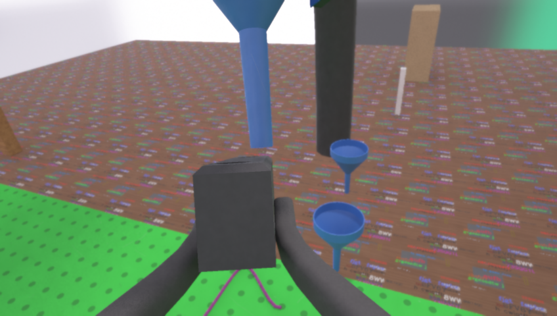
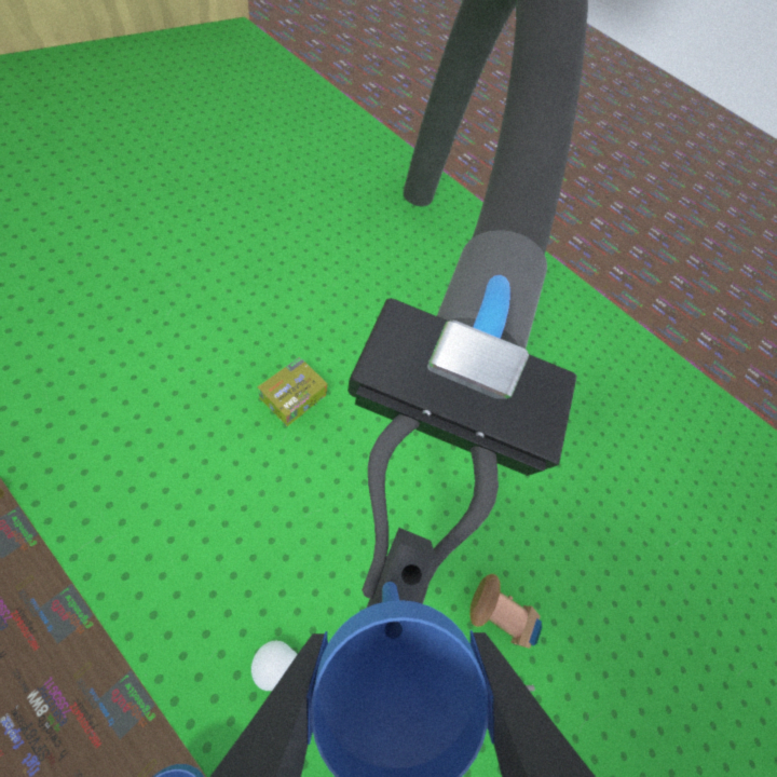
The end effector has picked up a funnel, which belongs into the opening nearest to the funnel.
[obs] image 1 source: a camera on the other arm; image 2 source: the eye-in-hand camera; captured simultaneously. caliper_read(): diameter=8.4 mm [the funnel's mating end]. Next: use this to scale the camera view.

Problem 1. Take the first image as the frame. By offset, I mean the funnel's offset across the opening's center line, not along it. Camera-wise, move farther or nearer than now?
Nearer

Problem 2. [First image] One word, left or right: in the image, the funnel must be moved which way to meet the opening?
left

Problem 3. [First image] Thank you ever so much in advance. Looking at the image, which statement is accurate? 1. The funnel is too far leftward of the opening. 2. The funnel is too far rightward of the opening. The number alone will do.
2

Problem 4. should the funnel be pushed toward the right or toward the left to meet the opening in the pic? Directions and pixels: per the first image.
toward the left

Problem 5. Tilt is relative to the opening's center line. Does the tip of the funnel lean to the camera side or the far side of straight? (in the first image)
It leans to the far side, by 2.3°.

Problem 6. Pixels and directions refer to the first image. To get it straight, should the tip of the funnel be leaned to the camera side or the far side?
Lean it 2.3° to the camera side.
